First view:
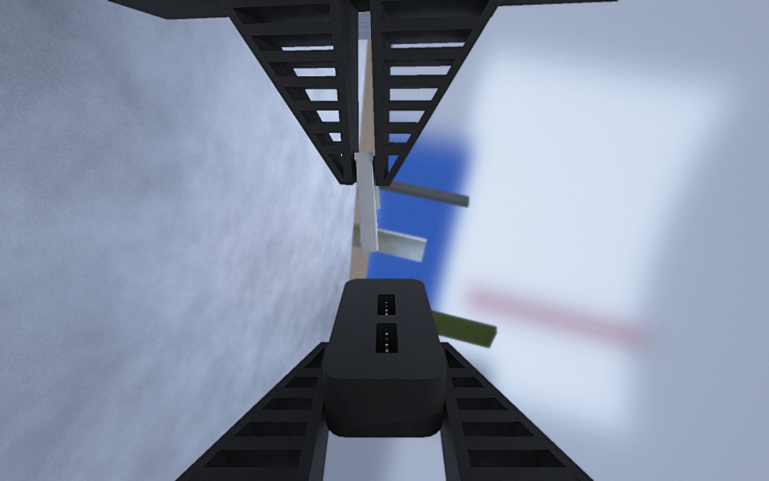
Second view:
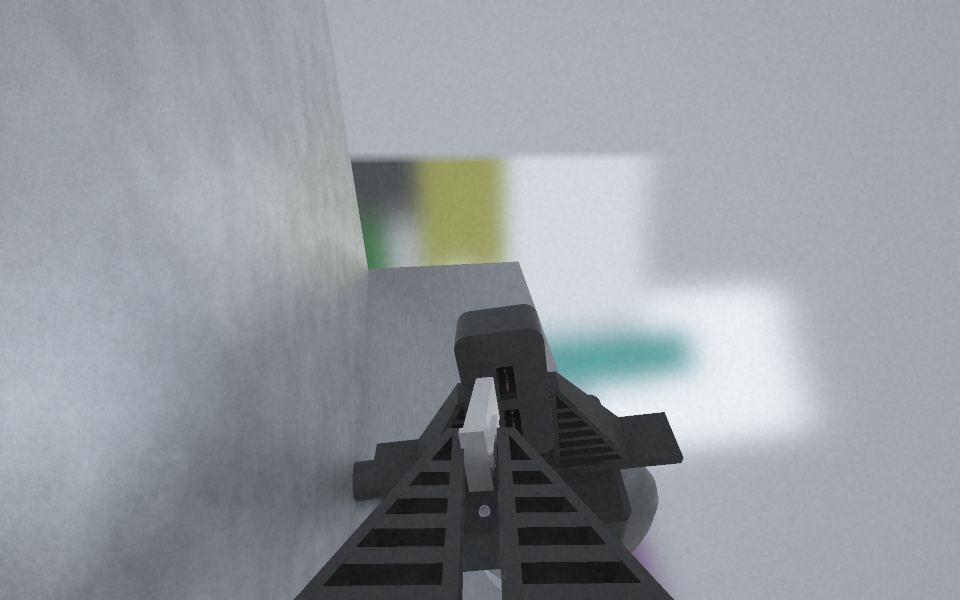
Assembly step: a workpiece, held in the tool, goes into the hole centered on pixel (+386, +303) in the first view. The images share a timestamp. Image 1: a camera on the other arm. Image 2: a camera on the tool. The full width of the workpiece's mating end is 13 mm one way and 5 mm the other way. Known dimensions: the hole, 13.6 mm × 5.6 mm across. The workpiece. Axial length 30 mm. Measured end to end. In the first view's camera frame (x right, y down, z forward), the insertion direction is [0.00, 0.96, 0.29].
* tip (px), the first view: (370, 250)
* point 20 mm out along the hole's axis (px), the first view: (386, 242)
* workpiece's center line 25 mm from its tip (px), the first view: (365, 172)
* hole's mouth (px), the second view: (506, 383)
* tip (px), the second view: (487, 398)
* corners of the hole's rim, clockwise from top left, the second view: (495, 367), (512, 365), (517, 398), (501, 400)
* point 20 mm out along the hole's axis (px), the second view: (510, 428)
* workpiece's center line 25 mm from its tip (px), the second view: (478, 449)
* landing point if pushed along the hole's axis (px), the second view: (487, 366)
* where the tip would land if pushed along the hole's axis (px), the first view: (370, 293)

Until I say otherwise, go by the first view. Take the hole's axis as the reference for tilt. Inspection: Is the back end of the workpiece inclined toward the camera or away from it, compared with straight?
The back end is inclined 14° away from the camera.

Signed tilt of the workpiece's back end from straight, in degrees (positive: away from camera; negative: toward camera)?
+14°

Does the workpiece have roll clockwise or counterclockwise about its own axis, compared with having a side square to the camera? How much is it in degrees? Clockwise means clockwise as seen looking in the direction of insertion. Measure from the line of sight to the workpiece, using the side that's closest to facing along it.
clockwise, 2°

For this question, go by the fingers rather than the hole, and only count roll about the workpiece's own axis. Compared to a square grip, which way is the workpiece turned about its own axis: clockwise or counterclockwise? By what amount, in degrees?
counterclockwise, 9°

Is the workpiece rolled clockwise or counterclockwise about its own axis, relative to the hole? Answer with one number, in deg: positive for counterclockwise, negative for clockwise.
1

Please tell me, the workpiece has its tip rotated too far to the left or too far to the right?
Too far to the right.

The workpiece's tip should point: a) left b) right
a

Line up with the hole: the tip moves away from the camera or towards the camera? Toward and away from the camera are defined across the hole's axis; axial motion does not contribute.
towards

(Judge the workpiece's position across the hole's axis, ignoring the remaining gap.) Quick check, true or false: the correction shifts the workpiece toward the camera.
True
